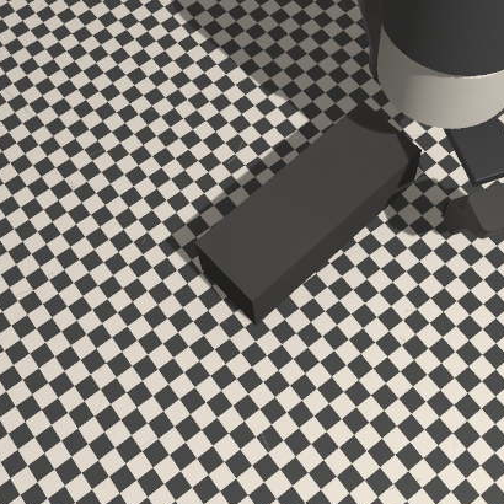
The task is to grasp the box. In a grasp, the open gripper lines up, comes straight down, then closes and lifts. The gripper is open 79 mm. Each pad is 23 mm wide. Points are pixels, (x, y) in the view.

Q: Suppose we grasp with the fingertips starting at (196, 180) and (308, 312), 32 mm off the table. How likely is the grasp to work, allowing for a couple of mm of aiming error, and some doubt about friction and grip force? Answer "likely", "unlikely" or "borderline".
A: borderline
